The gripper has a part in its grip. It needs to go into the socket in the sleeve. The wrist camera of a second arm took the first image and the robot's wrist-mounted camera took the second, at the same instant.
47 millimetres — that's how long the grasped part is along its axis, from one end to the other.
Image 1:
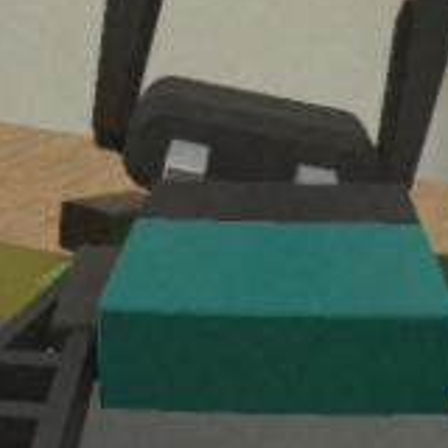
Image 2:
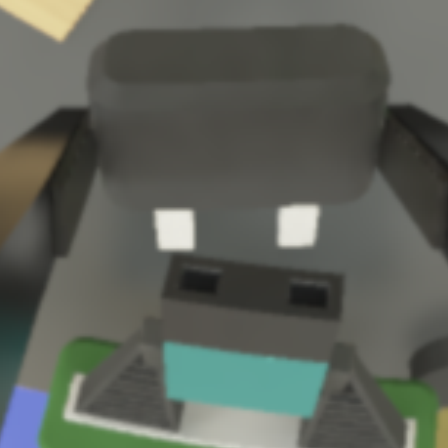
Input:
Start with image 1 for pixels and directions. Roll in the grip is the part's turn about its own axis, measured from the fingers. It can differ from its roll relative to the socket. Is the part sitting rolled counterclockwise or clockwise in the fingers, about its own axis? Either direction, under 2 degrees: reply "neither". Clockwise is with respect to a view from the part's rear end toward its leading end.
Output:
neither
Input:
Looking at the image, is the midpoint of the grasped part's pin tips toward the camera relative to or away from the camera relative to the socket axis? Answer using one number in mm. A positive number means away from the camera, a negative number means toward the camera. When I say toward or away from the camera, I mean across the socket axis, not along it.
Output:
0.3
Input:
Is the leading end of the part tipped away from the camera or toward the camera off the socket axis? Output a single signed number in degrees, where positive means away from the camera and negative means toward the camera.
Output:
-1
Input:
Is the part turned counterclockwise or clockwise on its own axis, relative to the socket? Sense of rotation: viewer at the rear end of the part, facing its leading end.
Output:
Counterclockwise
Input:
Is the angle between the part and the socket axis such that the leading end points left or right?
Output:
Right
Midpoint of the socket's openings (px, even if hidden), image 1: [278, 220]
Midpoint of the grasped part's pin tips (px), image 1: [251, 192]
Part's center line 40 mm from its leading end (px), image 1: [251, 141]
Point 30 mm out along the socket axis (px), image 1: [279, 171]
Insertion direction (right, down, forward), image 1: [0.02, 0.07, -1.00]
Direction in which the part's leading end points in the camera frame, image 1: [0.05, 0.06, -1.00]
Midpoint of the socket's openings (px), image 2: [254, 287]
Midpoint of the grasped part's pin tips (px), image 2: [236, 241]
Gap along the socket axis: 15.8 mm
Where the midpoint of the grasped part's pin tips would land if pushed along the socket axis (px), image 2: [233, 284]
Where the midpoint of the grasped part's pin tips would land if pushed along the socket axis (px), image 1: [248, 221]
